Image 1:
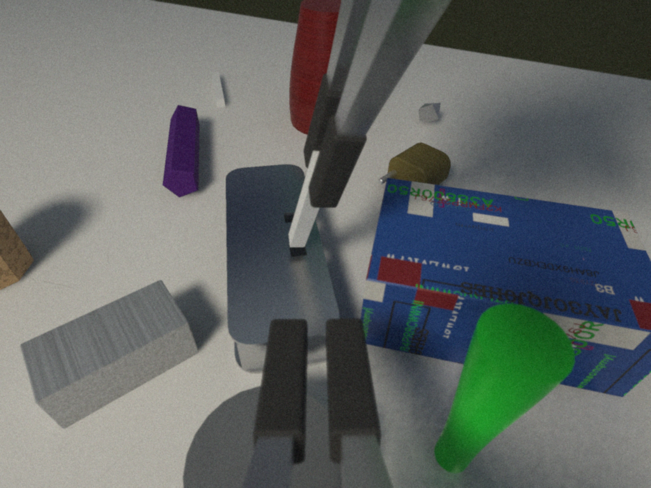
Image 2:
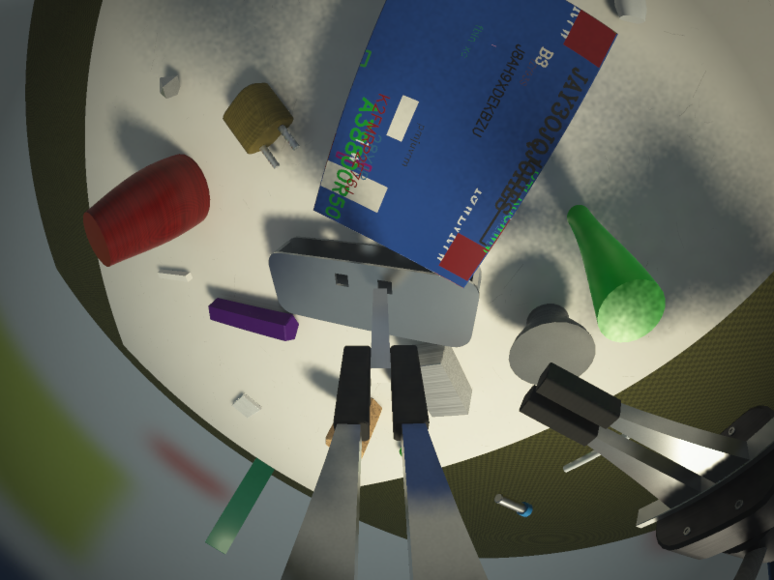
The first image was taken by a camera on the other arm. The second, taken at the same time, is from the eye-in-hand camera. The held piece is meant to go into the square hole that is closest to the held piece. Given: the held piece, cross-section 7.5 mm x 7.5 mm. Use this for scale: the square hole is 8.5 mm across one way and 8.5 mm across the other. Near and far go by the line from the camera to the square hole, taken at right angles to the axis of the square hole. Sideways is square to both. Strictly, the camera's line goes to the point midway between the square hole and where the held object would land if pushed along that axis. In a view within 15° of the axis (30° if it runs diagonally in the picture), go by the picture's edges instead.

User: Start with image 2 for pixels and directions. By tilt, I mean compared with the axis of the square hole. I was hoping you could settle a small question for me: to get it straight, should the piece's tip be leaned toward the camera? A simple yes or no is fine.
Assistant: Yes
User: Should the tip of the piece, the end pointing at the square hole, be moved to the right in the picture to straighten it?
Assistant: Yes
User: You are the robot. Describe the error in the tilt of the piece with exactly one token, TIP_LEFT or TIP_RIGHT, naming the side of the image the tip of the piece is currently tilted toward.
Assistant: TIP_LEFT
